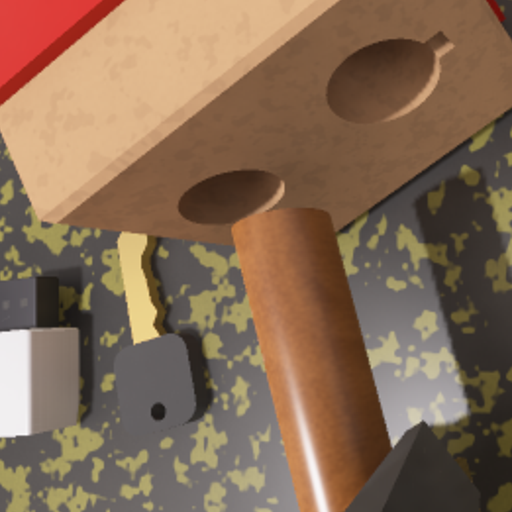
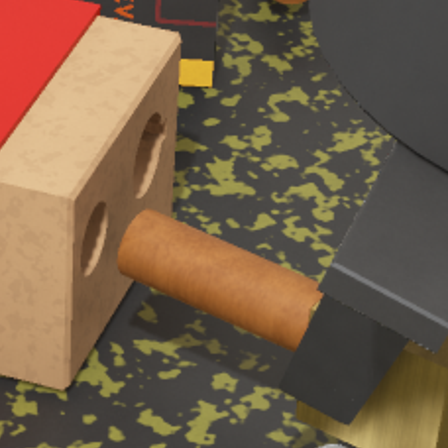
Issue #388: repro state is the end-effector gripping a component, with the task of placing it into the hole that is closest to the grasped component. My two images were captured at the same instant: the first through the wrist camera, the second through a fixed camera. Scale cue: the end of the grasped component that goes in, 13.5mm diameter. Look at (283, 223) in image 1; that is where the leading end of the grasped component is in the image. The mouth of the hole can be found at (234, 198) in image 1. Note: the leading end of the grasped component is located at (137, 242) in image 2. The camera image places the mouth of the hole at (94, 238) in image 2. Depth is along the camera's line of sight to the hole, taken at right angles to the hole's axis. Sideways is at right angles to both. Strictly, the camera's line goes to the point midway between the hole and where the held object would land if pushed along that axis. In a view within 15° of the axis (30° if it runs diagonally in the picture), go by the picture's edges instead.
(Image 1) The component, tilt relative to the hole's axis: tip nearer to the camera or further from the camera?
Nearer
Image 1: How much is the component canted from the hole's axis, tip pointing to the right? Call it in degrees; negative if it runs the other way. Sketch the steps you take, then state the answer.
Tip at (283, 223)
30 mm back along its center line: (331, 412)
If it were straight, that would be at (371, 392)
The difference has a component of 44.8 px to the left
At about 7.67 px/mm, that's 44.8 / 7.67 = 5.8 mm
Its tail end leans asin(5.8 / 30) = 11° that way, so its tip points to the right
Answer: 11
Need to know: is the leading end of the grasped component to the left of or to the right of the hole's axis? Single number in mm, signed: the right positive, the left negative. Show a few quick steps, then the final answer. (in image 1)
Tip at (283, 223), hole at (234, 198)
Gap along the axis ≈ 7.2 mm
Pushed straight in, it lands at (263, 185)
Its miss has a component of 32.3 px to the right
Scale that way ≈ 7.33 px/mm
Offset = 32.3 / 7.33 = 4.4 mm
Answer: 4.4
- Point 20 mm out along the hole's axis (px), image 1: (290, 308)
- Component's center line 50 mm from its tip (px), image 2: (366, 343)
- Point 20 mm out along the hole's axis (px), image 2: (194, 262)
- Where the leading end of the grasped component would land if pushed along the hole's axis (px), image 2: (101, 233)
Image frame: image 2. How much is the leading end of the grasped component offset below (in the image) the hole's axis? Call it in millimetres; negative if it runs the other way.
-1.2
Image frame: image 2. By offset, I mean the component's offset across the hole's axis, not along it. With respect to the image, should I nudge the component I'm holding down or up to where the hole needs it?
down
